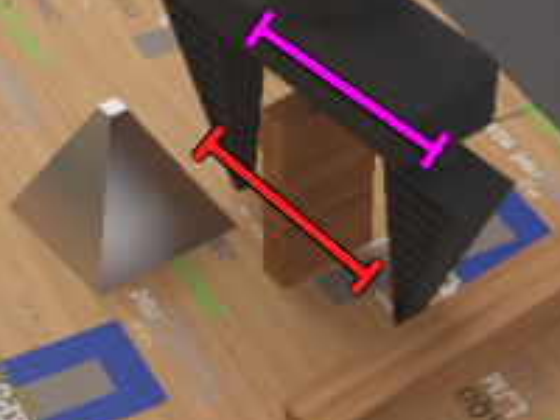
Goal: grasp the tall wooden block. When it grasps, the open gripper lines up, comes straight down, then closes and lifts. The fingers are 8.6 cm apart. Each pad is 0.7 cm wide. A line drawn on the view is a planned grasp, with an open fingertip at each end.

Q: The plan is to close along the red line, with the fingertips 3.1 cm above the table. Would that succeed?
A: Yes.
